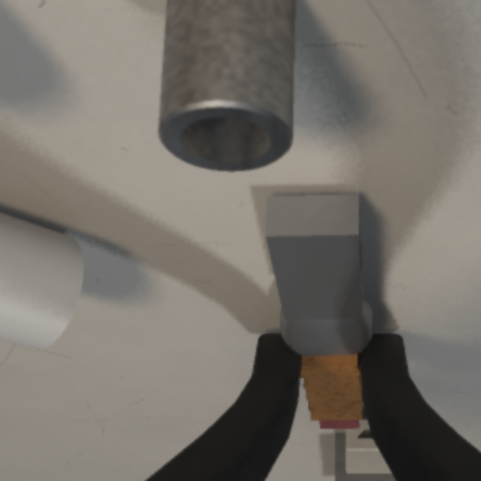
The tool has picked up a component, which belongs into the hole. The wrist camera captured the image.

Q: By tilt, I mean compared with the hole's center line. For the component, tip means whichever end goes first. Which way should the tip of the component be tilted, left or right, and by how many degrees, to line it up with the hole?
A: Left, 2 degrees
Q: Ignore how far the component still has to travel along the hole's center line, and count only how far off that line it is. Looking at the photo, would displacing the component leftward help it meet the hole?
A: No
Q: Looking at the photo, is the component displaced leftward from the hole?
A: Yes
